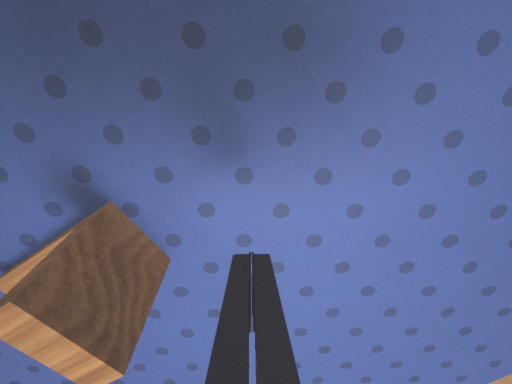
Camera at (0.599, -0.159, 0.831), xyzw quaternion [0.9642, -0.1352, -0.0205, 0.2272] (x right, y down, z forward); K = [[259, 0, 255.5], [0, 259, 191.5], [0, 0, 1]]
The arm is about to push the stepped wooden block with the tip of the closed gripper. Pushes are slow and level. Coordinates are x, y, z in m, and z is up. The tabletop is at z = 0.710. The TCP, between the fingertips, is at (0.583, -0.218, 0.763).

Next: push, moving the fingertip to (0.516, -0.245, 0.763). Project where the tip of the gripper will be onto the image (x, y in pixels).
(114, 348)

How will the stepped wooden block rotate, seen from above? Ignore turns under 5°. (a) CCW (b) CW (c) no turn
b

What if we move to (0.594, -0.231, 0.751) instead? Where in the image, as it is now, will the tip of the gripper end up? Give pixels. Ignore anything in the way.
(288, 260)
